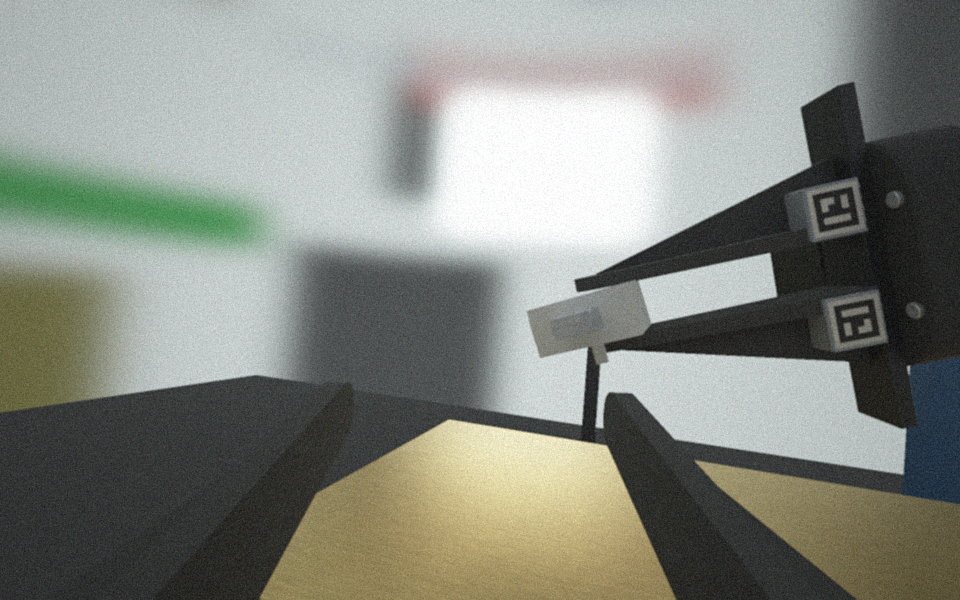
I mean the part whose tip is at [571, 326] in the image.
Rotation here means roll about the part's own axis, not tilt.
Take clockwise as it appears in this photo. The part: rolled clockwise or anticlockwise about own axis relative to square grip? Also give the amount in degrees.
Anticlockwise, 5 deg
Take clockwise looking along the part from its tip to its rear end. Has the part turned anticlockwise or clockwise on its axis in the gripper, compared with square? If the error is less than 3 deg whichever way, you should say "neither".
Anticlockwise
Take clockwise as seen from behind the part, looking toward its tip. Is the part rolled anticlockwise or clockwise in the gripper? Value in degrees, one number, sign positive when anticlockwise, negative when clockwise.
-5
